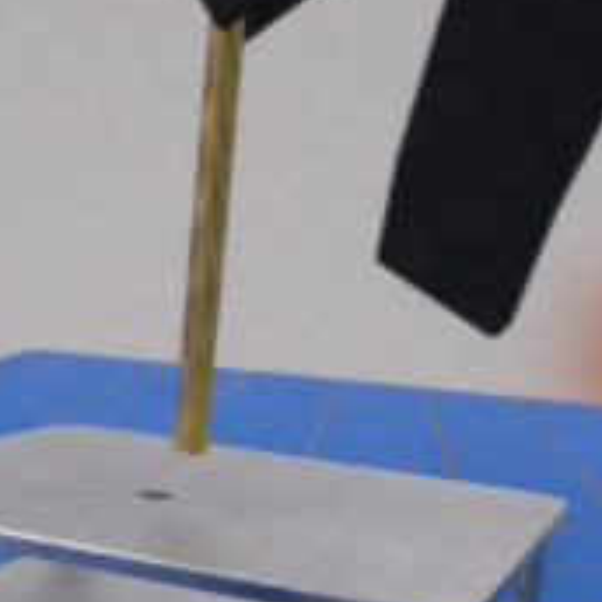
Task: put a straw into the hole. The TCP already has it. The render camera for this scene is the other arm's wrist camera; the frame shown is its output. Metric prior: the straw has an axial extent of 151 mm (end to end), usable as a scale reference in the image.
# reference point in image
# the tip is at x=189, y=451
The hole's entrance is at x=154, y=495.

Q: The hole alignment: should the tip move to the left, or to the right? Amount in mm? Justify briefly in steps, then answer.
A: Tip at x=189, y=451, hole at x=154, y=495
Gap along the axis ≈ 8.4 mm
Pushed straight in, it lands at x=185, y=498
Its miss has a component of 31.2 px to the right
Scale that way ≈ 5.59 px/mm
Offset = 31.2 / 5.59 = 5.6 mm
So: 5.6 mm left
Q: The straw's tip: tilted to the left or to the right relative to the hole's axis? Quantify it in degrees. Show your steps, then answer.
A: Tip at x=189, y=451
50 mm back along its center line: x=215, y=161
If it were straight, that would be at x=215, y=161
The difference has a component of 0.0 px to the left
At about 5.9 px/mm, that's 0.0 / 5.9 = 0.0 mm
Its tail end leans asin(0.0 / 50) = 0° that way
So: 0°
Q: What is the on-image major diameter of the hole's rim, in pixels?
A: 38
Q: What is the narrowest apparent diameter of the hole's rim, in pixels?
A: 7
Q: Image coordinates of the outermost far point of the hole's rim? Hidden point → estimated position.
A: x=154, y=491
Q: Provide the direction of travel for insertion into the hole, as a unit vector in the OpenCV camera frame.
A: [-0.08, 0.98, 0.20]
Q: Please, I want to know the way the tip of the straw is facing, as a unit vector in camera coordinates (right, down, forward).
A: [-0.08, 0.98, 0.20]
